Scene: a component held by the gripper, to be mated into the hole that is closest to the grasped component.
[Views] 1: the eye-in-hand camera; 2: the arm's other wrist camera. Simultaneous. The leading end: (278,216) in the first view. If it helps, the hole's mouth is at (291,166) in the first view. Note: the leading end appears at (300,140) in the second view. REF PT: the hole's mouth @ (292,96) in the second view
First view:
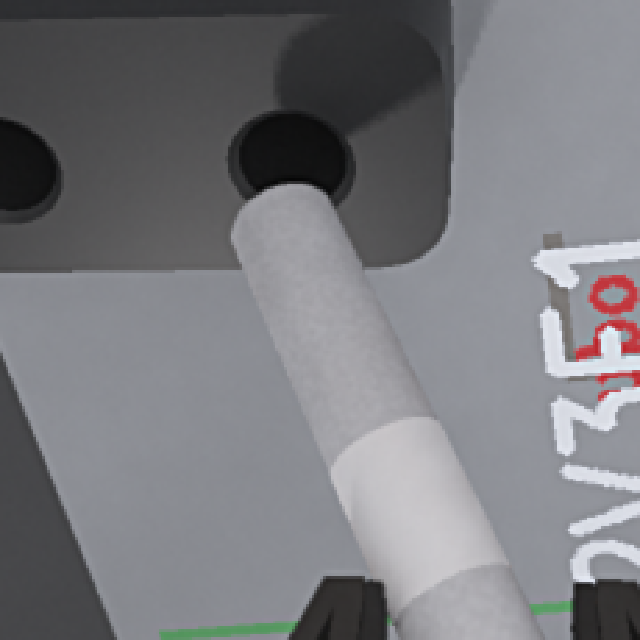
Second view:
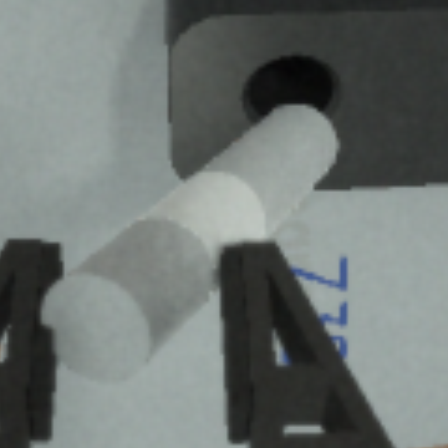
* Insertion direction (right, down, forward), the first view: [0.03, -0.52, 0.85]
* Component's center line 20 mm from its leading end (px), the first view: (349,369)
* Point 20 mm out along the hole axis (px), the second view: (307,190)
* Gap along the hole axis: 10.1 mm
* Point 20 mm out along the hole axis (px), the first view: (265,271)
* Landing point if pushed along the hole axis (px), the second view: (292,95)
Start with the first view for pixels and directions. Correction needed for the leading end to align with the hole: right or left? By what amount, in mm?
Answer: 0.0 mm
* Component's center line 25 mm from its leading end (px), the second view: (233,204)
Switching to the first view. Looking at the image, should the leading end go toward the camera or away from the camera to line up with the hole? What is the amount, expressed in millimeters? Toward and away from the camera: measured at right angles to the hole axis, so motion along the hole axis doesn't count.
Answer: 0.1 mm toward
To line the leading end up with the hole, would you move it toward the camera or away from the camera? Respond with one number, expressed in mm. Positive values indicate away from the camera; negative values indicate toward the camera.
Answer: -0.1
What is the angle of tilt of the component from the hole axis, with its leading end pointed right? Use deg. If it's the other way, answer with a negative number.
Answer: -30
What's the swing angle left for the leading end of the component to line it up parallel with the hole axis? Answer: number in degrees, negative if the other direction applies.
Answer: -30
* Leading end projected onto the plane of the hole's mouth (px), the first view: (291,166)
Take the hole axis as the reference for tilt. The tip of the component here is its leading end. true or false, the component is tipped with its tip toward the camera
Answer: true
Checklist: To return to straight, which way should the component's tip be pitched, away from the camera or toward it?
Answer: The tip should be pitched 13° away from the camera.
